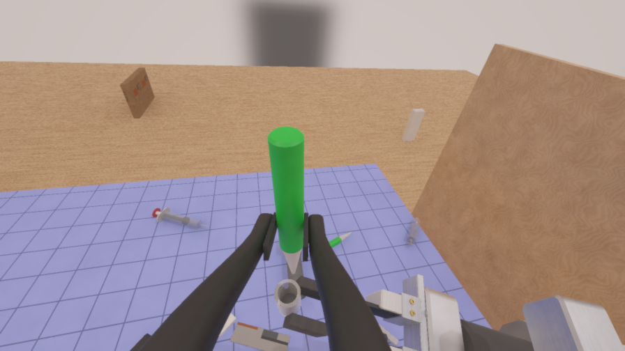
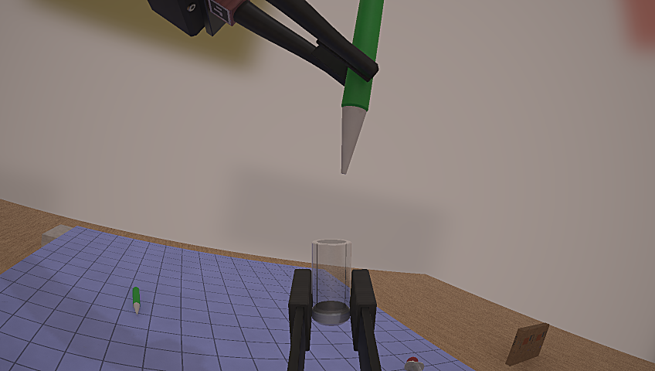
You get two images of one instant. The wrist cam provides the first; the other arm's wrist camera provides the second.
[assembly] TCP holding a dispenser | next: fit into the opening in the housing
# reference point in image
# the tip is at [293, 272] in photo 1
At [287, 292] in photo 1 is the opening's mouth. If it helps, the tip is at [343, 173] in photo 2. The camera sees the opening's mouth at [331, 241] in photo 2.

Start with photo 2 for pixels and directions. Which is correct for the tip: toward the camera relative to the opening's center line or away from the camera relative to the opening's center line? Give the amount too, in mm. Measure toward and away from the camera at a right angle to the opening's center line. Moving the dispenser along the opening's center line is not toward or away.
Toward, 3 mm
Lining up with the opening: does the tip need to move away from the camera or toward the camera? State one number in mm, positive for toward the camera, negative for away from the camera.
-3
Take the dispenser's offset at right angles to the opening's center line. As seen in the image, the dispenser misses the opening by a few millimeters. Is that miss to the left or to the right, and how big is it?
To the right, 5 mm
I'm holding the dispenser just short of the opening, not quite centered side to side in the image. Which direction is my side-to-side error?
Rightward.
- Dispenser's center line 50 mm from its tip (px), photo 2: [361, 66]
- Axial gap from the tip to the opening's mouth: 29 mm
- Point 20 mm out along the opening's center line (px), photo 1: [285, 284]
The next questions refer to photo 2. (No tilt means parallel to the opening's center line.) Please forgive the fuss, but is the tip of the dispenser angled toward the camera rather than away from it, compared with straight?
Yes
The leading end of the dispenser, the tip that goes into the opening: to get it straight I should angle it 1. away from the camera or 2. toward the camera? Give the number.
1
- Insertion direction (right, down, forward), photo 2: [-0.01, 1.00, -0.02]
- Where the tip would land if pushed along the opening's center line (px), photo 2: [343, 242]
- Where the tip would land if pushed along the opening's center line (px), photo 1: [294, 286]
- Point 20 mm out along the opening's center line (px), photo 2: [332, 195]
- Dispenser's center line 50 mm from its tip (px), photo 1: [290, 215]
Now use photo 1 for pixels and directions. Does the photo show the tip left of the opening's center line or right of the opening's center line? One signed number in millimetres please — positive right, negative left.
4
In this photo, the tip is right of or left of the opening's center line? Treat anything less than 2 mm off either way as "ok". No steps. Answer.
Right
